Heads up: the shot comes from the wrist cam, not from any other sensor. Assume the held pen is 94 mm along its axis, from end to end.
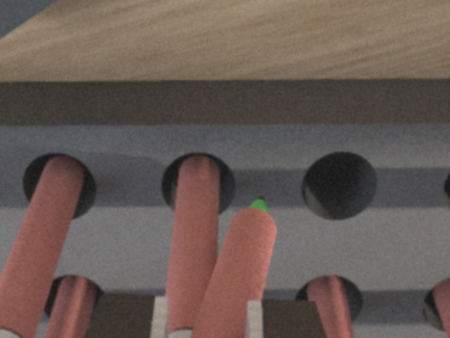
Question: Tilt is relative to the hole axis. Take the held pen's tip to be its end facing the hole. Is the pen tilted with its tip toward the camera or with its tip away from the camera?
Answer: It's tilted 8° with its tip away from the camera.
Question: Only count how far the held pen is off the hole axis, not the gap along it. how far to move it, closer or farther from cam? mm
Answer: farther, 4 mm
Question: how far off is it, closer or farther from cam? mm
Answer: closer, 4 mm
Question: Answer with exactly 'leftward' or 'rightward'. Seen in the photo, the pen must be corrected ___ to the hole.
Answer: rightward
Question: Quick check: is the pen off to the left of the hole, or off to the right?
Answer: It's off to the left.
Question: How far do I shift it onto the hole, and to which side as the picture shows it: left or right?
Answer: 17 mm to the right
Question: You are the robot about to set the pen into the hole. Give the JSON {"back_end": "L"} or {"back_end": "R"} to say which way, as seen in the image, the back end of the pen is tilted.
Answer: {"back_end": "L"}
